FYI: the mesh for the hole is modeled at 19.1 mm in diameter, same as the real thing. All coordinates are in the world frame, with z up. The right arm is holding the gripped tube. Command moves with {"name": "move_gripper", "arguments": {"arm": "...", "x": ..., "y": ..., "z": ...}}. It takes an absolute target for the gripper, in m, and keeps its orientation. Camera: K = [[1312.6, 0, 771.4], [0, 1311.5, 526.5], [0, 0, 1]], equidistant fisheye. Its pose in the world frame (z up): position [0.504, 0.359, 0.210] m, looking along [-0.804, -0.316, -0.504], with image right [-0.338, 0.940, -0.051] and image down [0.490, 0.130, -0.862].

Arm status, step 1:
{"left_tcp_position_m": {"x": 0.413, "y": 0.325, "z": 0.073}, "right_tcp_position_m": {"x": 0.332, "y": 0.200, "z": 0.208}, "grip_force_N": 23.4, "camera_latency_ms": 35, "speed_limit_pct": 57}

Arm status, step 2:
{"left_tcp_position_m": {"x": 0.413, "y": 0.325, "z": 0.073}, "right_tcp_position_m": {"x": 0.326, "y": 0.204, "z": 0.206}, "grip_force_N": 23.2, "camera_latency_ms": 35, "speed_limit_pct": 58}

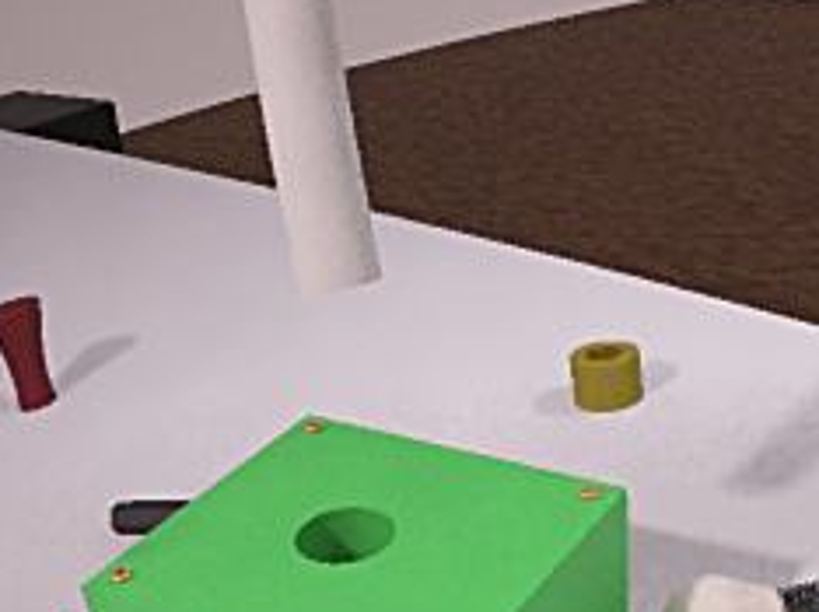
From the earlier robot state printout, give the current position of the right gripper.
{"x": 0.326, "y": 0.204, "z": 0.206}
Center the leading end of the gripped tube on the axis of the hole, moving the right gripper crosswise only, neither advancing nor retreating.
{"name": "move_gripper", "arguments": {"arm": "right", "x": 0.335, "y": 0.205, "z": 0.206}}
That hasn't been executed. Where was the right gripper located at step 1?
{"x": 0.332, "y": 0.200, "z": 0.208}
